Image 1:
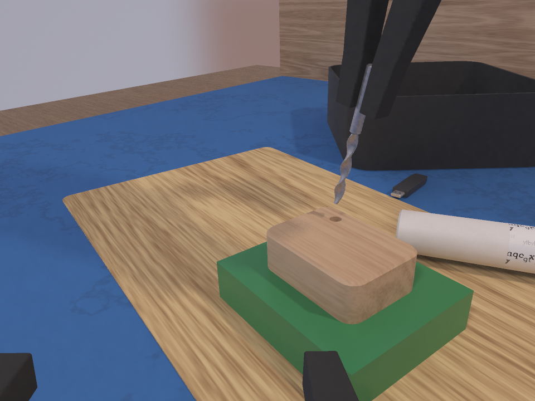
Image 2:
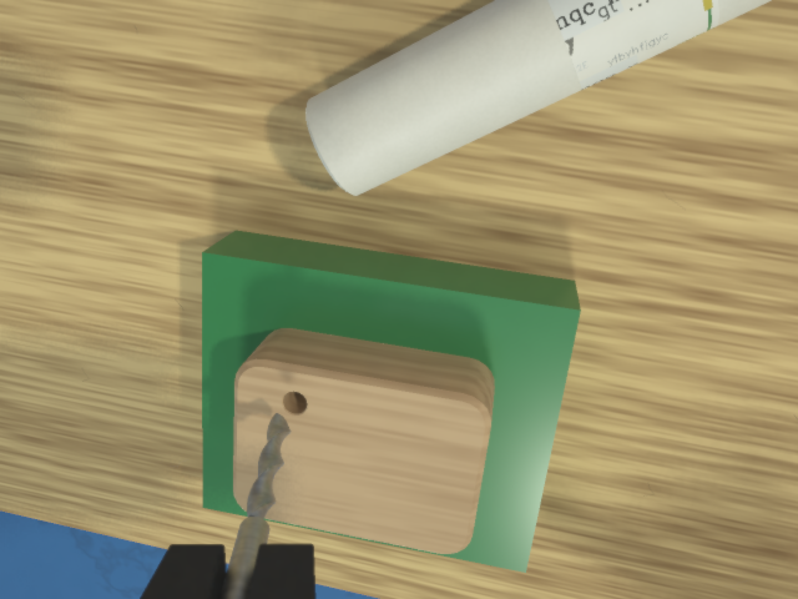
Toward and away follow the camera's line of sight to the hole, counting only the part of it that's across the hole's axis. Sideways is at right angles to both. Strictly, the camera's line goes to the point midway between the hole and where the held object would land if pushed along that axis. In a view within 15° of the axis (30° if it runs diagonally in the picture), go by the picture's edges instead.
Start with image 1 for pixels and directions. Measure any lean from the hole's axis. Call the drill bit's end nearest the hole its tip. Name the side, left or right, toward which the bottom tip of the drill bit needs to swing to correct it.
right
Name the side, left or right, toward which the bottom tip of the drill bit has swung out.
left
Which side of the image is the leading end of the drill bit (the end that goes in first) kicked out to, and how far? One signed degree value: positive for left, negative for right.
11°
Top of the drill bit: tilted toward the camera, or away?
Toward
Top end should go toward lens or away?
away
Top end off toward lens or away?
toward
